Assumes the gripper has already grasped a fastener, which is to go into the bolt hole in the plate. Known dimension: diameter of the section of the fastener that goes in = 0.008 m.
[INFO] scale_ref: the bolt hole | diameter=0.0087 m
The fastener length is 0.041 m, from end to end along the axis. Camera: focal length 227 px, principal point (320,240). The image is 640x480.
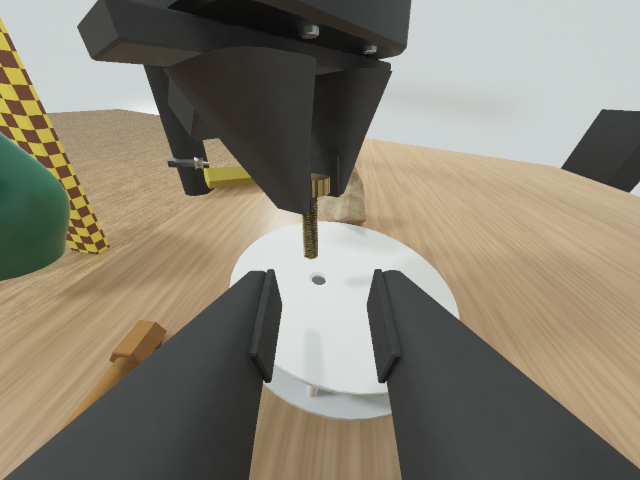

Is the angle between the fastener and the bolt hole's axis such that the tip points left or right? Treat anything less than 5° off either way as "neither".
right
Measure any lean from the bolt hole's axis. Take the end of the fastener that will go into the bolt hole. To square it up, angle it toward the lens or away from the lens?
Away from the lens
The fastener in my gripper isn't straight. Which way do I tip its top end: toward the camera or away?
Toward the camera.
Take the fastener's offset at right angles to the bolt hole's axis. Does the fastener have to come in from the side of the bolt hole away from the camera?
No
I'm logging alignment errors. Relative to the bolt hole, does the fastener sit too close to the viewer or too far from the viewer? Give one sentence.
It sits too close to the viewer.
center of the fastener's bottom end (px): (310,255)
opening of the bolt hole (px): (319,278)
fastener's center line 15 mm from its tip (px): (310,229)
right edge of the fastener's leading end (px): (318,256)
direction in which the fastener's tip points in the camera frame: [0.00, 0.90, 0.43]
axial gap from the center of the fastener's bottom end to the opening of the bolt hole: 20.4 mm
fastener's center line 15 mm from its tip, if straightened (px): (313,231)
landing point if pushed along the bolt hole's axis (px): (307,283)
